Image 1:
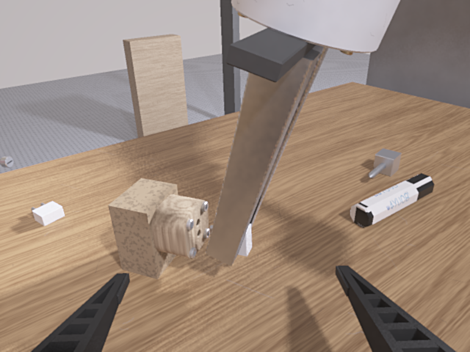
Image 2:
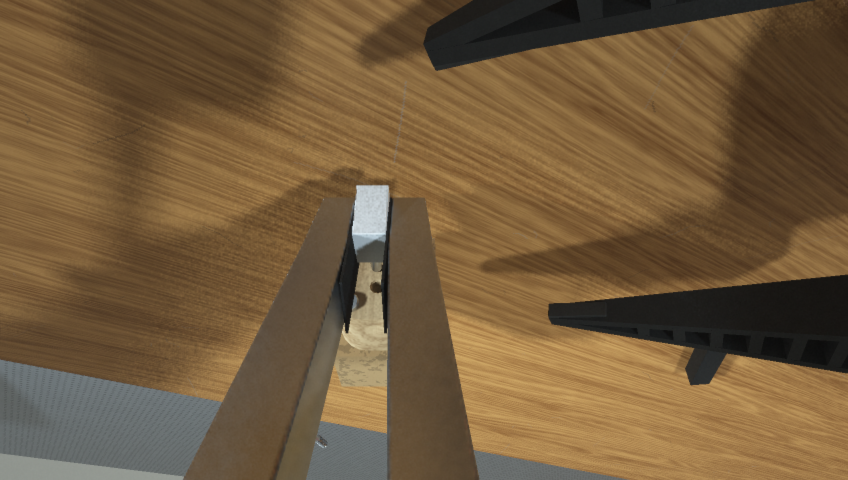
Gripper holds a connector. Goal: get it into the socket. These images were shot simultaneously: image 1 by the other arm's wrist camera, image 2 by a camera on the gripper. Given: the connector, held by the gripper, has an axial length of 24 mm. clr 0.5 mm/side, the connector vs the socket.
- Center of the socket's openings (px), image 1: [198, 228]
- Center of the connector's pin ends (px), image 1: [211, 233]
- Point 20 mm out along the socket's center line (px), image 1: [229, 234]
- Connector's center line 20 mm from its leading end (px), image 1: [242, 238]
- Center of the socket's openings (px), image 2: [378, 275]
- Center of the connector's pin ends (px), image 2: [377, 256]
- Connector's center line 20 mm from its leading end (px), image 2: [372, 217]
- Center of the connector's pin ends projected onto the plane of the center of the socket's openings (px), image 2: [379, 271]
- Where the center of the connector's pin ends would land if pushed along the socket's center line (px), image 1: [198, 230]

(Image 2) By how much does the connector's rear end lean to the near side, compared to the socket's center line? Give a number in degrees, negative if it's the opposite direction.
2

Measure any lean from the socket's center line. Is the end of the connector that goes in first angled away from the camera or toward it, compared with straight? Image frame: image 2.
away

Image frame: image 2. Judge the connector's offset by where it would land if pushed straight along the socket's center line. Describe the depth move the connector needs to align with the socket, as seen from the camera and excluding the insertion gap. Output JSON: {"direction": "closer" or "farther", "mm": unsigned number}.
{"direction": "closer", "mm": 1.6}

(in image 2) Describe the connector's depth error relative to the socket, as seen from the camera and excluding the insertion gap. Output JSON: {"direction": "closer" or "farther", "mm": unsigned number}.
{"direction": "farther", "mm": 1.6}
